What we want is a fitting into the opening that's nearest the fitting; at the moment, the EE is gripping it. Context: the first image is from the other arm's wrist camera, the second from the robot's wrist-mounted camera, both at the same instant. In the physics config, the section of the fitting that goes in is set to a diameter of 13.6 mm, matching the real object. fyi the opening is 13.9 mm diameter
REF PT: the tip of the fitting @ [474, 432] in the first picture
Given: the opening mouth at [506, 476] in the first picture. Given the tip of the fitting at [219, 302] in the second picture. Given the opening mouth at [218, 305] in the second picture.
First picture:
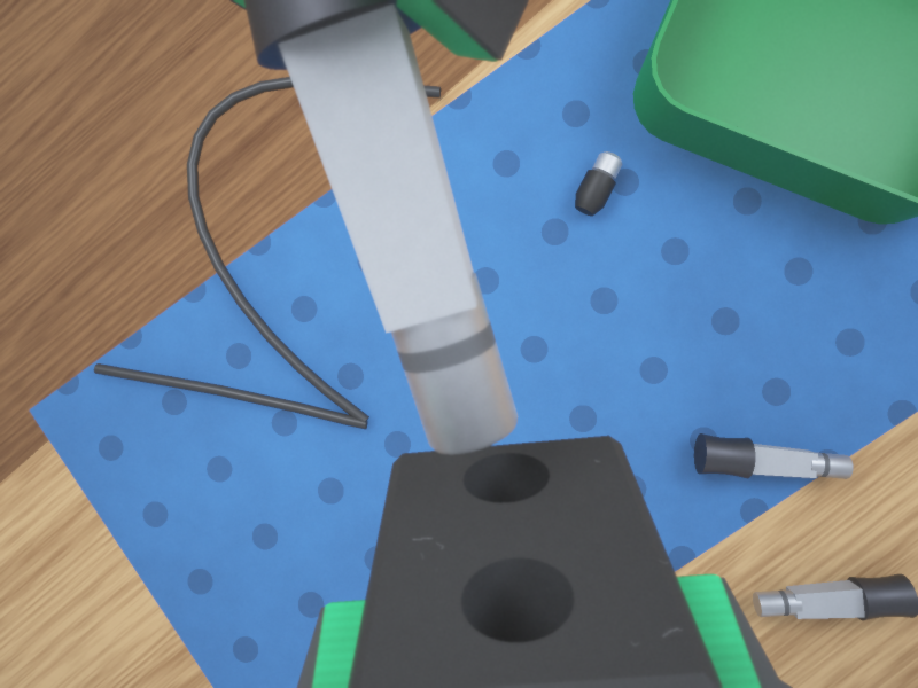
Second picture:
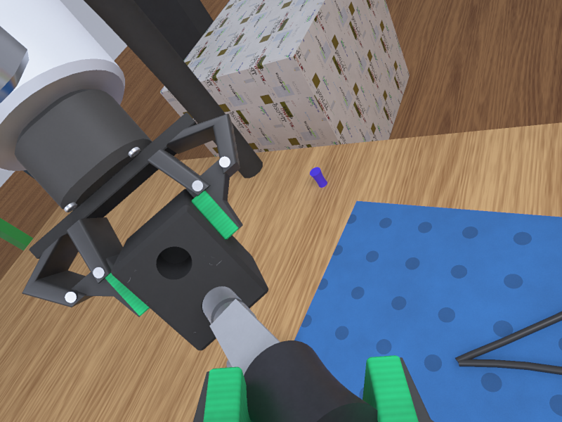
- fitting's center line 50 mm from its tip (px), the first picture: [363, 81]
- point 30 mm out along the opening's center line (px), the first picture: [488, 299]
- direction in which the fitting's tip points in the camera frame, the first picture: [0.29, 0.92, 0.25]
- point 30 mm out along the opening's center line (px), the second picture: [225, 343]
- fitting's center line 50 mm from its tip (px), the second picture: [273, 372]
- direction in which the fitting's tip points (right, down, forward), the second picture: [-0.44, -0.17, 0.88]
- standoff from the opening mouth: 12 mm
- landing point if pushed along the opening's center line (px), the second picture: [216, 290]
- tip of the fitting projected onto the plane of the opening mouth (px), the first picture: [481, 498]

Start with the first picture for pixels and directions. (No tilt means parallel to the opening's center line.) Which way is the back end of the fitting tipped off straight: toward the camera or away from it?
The back end is tipped away from the camera.

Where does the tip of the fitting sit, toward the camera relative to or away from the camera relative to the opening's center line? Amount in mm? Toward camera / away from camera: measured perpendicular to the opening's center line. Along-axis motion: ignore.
toward, 5 mm

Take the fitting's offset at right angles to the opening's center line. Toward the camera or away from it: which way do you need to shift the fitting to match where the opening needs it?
Away

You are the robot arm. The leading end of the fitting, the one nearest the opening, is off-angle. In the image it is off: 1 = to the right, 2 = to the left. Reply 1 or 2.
1

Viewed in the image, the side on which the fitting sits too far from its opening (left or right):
Left

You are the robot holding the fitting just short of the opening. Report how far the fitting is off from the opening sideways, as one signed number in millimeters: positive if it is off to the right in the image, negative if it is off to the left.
-4 mm
